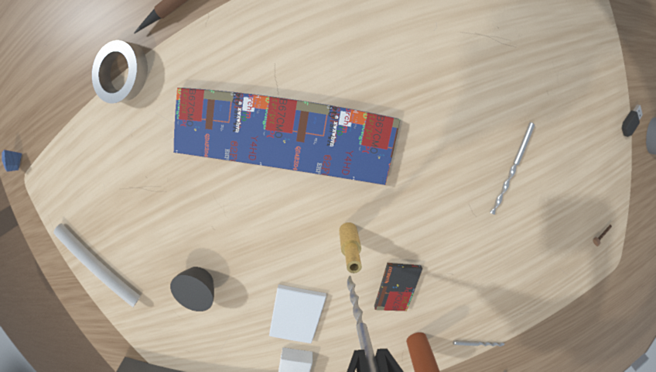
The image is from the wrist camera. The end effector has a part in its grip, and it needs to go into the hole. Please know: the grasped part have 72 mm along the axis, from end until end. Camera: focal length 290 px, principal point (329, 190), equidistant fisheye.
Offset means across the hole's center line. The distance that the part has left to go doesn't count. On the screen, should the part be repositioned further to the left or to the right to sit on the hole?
It should be repositioned further to the right.
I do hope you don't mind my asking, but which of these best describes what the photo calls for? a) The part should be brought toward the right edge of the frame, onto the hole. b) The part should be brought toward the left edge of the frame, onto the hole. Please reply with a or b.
a
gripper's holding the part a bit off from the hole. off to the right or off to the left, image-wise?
to the left
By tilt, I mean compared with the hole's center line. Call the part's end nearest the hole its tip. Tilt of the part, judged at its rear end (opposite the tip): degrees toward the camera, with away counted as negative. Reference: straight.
5°
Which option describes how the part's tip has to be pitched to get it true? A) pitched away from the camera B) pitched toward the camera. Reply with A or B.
B
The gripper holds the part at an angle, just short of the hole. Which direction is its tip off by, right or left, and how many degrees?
Left, 3 degrees
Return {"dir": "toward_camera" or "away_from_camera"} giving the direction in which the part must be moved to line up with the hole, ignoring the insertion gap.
{"dir": "toward_camera"}
